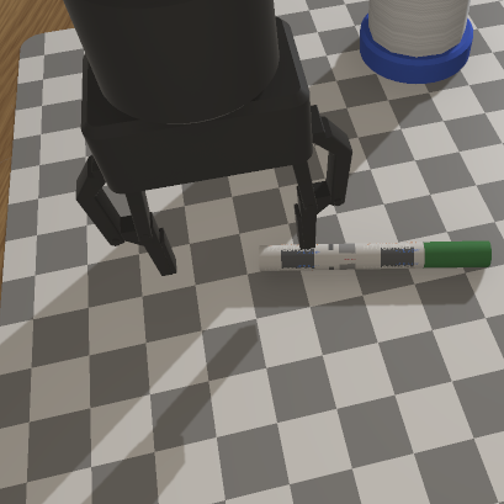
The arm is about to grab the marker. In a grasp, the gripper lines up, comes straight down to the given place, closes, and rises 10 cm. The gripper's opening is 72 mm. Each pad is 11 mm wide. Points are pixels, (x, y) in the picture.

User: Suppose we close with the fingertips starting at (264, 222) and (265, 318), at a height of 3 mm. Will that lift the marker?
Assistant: Yes
